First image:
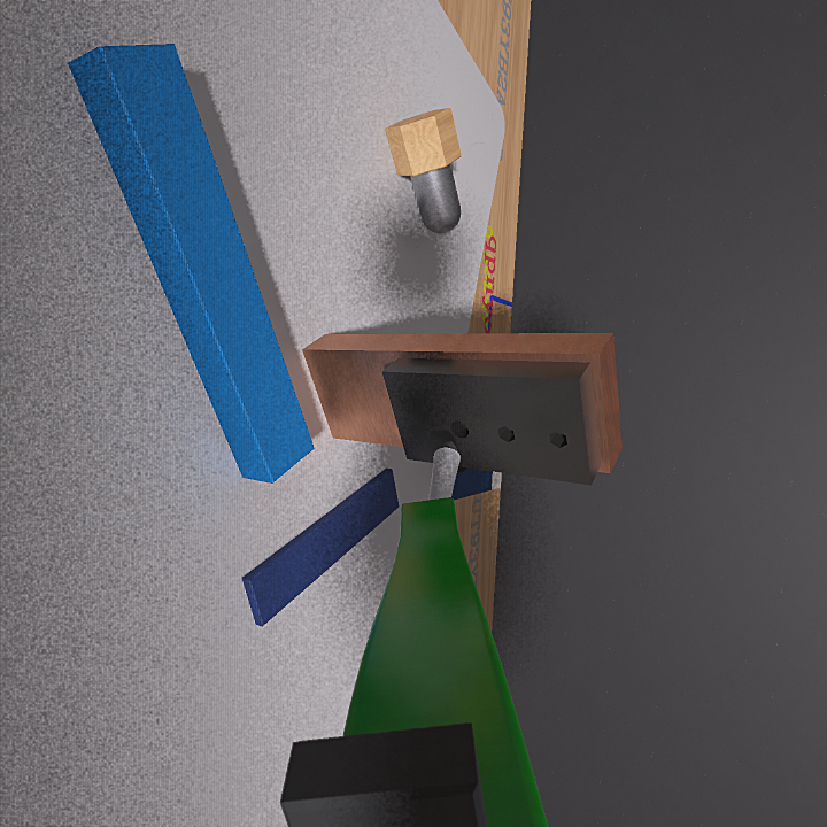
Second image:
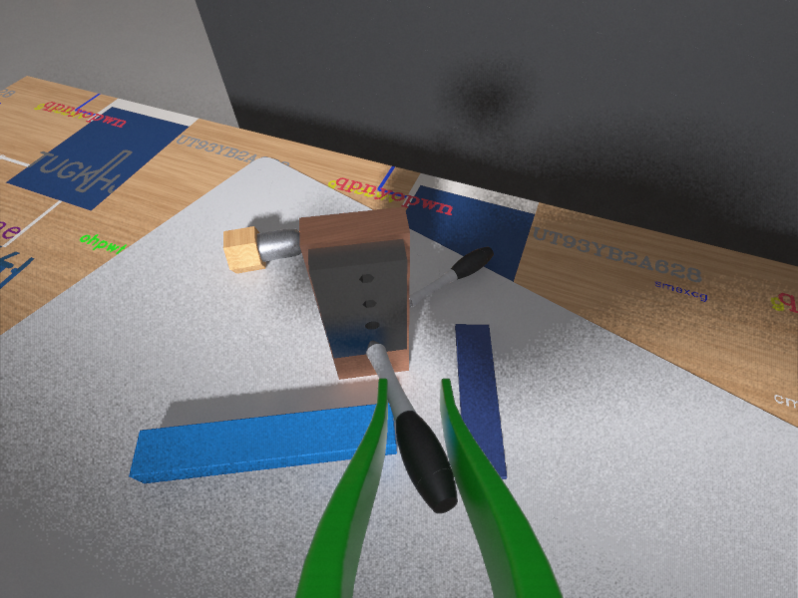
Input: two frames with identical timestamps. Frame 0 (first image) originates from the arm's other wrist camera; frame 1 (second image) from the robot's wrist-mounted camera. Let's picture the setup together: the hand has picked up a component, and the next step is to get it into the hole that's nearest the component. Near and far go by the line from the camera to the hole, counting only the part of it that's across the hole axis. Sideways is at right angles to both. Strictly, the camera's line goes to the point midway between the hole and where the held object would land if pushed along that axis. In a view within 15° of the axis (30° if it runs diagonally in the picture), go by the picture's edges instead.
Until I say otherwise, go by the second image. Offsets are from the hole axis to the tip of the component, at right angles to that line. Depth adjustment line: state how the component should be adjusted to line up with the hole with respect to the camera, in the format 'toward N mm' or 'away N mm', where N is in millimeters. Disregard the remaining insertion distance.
away 1.9 mm
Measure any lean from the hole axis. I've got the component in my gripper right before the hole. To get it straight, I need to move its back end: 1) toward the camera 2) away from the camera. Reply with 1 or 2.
2
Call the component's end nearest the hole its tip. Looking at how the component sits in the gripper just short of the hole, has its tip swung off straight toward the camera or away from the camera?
Its tip has swung 18° away from the camera.
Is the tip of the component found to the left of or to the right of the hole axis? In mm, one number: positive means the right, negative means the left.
-1.0
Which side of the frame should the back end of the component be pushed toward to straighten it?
Left
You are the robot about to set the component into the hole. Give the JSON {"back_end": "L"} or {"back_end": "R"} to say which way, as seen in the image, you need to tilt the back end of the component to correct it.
{"back_end": "L"}
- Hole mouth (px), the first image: [459, 429]
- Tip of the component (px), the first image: [449, 444]
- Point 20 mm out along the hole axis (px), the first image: [431, 461]
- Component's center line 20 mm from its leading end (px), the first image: [441, 489]
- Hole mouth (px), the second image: [372, 325]
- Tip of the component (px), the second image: [372, 343]
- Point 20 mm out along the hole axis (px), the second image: [376, 363]
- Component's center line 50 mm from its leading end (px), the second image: [410, 428]
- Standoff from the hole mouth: 10.6 mm
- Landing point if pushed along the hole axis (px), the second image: [369, 323]
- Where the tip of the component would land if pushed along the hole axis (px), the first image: [463, 427]
